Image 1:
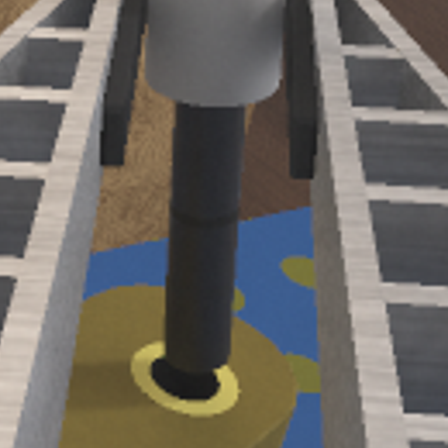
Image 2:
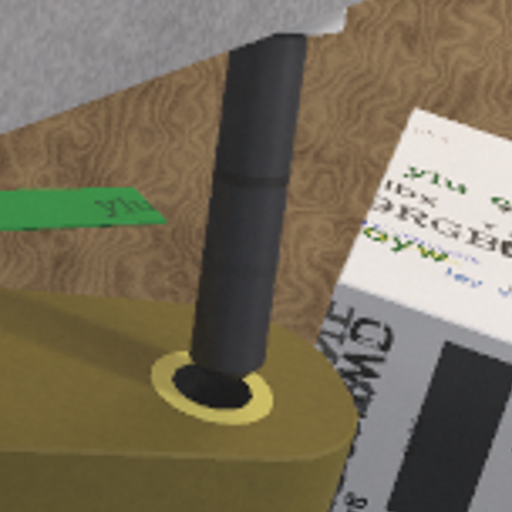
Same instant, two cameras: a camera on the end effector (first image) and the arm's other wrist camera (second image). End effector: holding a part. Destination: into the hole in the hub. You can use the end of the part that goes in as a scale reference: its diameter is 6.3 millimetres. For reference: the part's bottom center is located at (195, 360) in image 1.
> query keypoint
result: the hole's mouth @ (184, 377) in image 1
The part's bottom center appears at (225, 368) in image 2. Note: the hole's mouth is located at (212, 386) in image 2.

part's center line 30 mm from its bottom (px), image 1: (211, 76)
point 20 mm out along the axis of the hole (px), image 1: (239, 202)
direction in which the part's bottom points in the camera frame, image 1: [-0.02, 0.92, 0.39]
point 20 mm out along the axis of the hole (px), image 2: (279, 174)
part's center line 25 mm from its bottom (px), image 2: (264, 78)
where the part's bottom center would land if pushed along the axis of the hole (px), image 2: (219, 389)
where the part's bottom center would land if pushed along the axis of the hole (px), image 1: (190, 377)

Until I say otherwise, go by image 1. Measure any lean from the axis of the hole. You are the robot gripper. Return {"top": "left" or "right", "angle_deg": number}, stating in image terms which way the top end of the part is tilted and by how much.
{"top": "left", "angle_deg": 12}

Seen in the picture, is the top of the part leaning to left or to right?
left

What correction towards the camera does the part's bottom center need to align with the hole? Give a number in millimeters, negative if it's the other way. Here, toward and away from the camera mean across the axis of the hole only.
0

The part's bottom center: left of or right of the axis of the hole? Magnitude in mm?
right, 1 mm

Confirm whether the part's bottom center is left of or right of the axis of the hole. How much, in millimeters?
right, 1 mm

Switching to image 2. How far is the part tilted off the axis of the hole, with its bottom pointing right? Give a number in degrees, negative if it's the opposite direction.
10

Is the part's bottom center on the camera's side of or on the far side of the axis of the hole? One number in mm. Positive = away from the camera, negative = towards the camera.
0
